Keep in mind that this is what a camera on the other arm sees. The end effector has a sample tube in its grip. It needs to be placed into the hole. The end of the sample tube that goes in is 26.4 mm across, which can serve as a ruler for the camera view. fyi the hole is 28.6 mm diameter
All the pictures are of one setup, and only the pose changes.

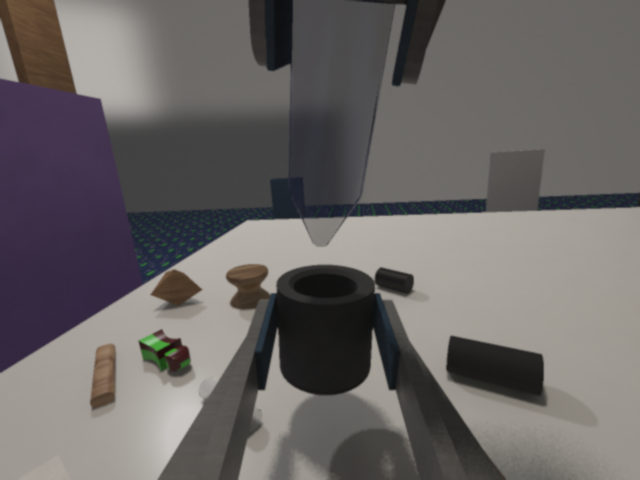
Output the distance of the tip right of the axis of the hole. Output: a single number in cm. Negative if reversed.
-0.22
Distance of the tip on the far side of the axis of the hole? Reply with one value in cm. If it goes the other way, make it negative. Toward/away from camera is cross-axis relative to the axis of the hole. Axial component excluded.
-0.72
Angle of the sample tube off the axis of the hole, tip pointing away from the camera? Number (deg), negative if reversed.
21
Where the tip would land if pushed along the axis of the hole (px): [320, 288]

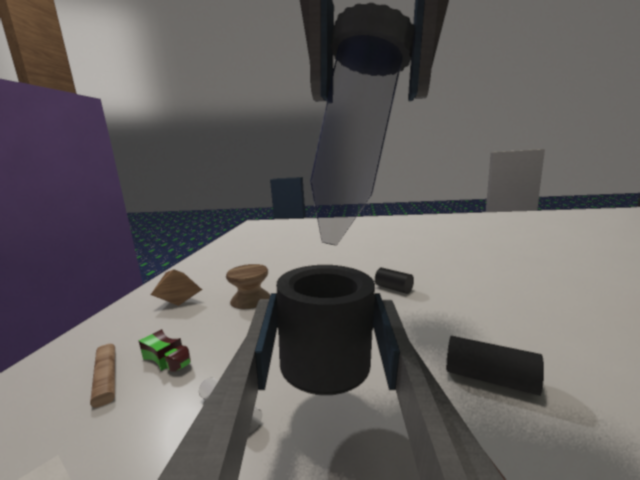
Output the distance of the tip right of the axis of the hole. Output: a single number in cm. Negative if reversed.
0.15
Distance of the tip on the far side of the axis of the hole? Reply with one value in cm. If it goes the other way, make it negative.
-0.29
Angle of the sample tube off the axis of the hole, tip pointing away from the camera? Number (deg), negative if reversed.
-13
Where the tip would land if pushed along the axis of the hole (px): [328, 284]

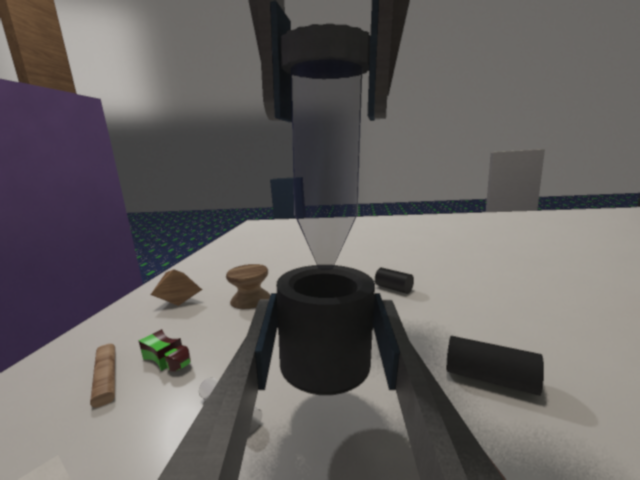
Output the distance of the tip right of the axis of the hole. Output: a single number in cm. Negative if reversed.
0.00
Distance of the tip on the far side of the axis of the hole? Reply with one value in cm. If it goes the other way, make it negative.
0.00
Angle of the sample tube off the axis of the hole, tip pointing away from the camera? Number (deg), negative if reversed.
0
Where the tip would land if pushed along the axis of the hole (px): [325, 281]

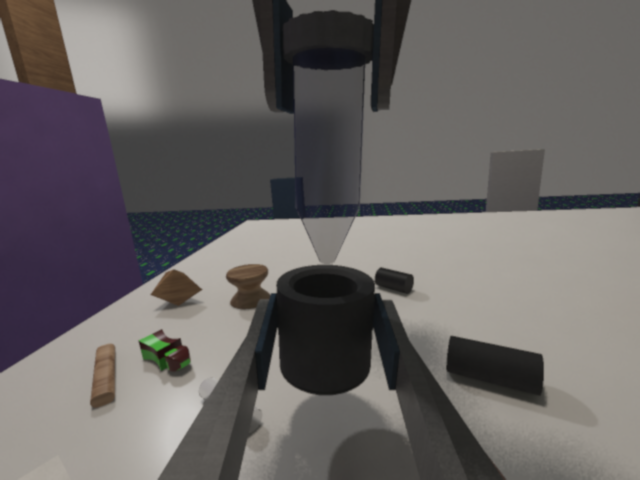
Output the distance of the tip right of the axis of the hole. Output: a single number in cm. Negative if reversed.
0.06
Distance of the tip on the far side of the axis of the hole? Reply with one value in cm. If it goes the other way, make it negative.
-0.09
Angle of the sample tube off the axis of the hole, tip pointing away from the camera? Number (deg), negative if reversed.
0
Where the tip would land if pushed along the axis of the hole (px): [326, 282]

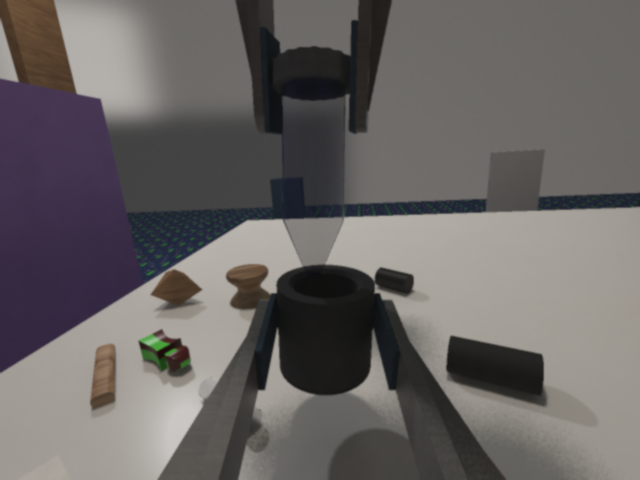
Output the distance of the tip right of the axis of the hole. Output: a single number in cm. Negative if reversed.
-0.54
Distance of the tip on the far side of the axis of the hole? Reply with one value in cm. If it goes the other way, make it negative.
0.18
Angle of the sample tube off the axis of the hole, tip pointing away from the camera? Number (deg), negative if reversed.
-8
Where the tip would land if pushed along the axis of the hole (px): [313, 279]

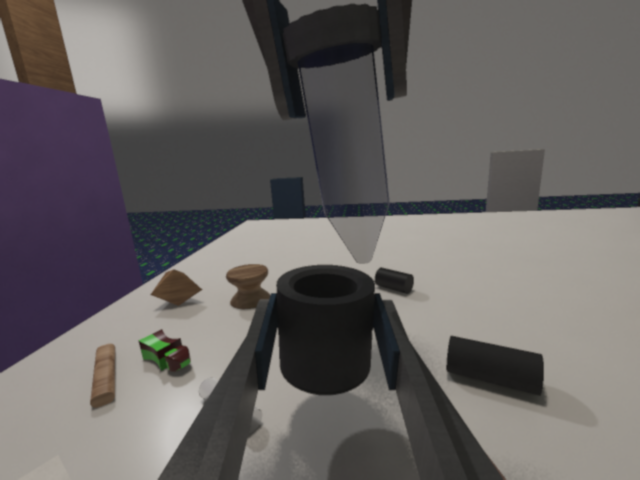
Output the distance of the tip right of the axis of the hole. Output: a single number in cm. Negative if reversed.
1.64
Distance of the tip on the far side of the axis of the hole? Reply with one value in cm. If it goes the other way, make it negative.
-0.13
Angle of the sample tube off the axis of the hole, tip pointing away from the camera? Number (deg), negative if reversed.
4
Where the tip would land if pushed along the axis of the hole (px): [362, 284]

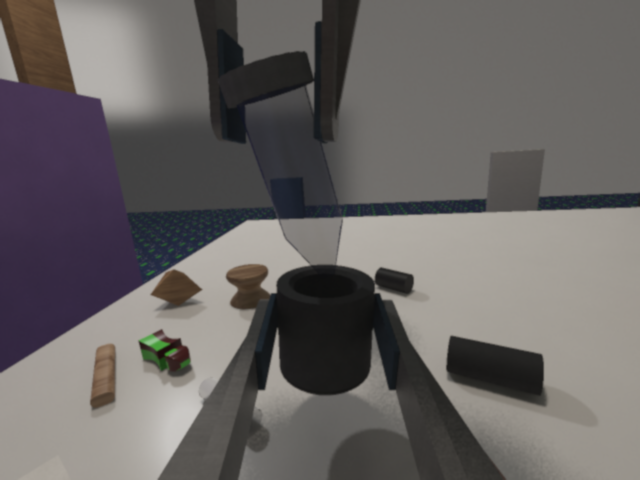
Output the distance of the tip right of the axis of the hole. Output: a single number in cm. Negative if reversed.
0.11
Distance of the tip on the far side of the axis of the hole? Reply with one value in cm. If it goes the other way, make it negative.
0.61
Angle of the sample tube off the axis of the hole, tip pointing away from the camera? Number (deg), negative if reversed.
8
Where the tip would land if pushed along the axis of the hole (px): [328, 276]

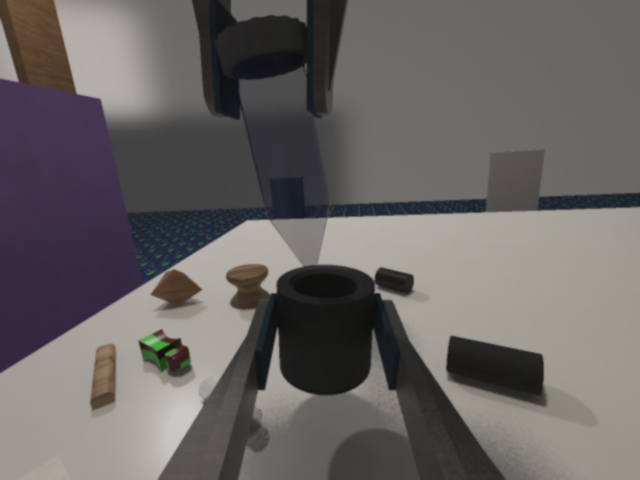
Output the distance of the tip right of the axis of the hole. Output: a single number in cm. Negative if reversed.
-0.66
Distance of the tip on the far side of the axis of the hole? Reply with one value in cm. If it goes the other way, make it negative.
-0.27
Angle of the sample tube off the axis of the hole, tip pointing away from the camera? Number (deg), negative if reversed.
-1
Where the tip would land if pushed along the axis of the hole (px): [310, 284]
